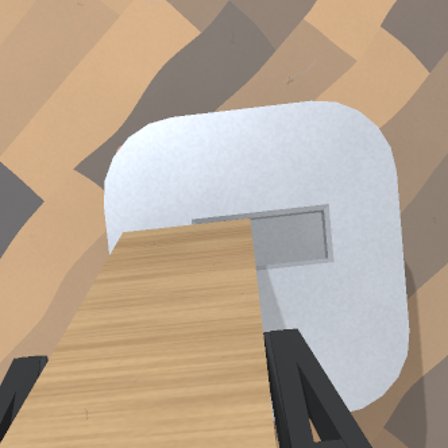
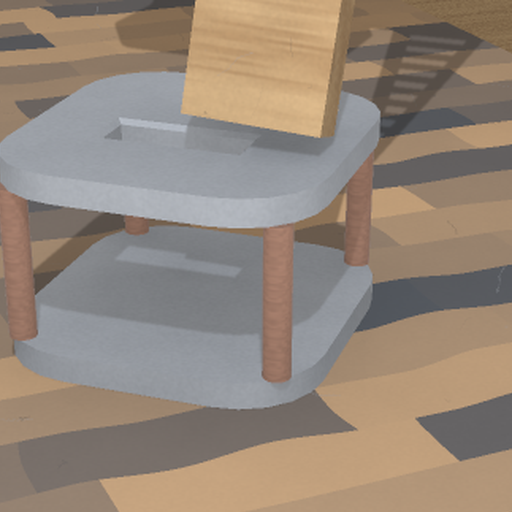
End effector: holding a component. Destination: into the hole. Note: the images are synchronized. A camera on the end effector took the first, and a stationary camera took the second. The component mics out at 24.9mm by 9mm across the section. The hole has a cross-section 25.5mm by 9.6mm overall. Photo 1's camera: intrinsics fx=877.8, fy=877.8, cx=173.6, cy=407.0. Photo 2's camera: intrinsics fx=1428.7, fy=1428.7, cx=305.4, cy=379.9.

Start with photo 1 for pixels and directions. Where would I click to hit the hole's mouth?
(262, 240)

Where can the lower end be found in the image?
(188, 248)

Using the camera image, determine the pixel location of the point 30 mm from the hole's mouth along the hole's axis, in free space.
(273, 225)

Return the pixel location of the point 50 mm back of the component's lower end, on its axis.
(173, 321)

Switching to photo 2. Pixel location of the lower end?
(257, 124)

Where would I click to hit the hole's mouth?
(177, 135)

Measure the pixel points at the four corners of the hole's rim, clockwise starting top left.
(98, 135), (121, 119), (255, 135), (236, 152)

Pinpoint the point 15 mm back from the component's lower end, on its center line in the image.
(270, 35)

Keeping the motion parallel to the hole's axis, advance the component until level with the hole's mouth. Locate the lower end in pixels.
(257, 145)

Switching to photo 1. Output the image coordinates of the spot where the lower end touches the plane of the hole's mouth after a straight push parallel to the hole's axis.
(189, 249)

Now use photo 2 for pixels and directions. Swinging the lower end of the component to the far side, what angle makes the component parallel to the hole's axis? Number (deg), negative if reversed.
14

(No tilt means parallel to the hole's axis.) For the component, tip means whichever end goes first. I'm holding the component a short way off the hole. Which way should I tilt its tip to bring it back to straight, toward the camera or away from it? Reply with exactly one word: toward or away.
away

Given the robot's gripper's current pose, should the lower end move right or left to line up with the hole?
left

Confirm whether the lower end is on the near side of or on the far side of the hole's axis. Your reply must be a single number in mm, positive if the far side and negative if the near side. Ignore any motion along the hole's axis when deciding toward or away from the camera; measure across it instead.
-5

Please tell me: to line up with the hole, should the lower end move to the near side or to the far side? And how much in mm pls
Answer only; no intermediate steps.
far side, 5 mm

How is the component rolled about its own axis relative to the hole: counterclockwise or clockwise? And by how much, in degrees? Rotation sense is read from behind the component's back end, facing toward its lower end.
0 degrees

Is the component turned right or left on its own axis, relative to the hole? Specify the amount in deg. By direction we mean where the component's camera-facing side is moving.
0 degrees

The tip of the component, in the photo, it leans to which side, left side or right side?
left

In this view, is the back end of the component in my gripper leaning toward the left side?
No

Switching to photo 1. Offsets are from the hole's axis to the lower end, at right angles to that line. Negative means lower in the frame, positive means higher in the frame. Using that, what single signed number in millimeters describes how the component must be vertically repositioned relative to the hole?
+2 mm

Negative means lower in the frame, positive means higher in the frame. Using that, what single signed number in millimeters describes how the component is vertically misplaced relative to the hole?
-2 mm
